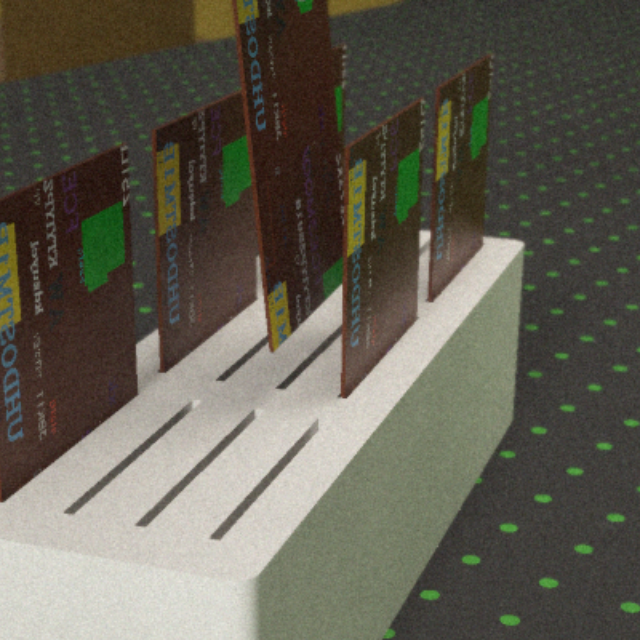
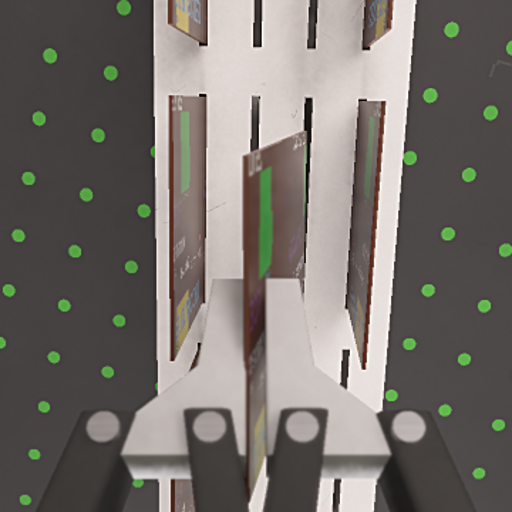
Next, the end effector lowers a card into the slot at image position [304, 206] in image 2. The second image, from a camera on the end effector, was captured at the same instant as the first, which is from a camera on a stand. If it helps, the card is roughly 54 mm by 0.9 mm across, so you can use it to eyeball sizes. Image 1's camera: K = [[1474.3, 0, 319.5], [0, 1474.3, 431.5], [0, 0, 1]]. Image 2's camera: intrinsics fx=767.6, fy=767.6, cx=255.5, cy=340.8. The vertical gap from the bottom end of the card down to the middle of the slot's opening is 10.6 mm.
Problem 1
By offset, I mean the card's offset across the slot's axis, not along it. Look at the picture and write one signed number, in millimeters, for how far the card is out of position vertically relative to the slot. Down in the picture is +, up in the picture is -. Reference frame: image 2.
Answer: +7.3 mm
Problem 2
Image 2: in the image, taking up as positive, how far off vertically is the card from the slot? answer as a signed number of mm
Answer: -7.3 mm
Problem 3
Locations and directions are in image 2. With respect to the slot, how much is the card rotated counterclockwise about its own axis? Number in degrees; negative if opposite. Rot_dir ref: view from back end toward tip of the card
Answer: 2
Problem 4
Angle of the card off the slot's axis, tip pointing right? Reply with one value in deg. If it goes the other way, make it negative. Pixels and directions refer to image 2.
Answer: 6
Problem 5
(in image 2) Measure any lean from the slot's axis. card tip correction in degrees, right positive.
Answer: -6
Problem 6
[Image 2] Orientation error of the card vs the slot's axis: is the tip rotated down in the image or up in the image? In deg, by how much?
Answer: 0°
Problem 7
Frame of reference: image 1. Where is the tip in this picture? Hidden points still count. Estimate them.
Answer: (313, 311)
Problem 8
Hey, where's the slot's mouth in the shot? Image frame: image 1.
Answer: (323, 346)
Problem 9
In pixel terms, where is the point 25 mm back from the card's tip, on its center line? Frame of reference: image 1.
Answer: (302, 197)
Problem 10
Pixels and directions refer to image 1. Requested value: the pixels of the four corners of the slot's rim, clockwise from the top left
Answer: (275, 388), (356, 309), (365, 310), (285, 389)
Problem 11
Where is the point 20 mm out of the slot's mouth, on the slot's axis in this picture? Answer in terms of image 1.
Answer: (324, 260)
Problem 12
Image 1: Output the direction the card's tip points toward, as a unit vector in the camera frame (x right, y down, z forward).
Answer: [0.09, 0.92, 0.37]
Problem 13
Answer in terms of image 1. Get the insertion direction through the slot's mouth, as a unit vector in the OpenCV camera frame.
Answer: [-0.01, 0.92, 0.40]
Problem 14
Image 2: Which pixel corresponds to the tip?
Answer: (303, 240)
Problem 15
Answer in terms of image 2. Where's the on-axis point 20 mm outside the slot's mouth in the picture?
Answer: (304, 217)
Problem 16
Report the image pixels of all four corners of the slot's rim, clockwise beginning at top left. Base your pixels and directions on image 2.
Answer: (304, 98), (313, 98), (303, 306), (295, 306)
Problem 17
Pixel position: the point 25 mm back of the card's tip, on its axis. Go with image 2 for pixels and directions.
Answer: (292, 260)
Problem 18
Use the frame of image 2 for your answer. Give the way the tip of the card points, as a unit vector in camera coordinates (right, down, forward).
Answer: [0.16, -0.30, 0.94]
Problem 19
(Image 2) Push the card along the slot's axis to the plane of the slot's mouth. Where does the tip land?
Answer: (302, 233)
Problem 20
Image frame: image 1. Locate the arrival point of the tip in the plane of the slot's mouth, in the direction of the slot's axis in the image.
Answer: (312, 357)
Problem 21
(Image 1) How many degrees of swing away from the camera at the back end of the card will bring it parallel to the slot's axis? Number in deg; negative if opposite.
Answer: -2
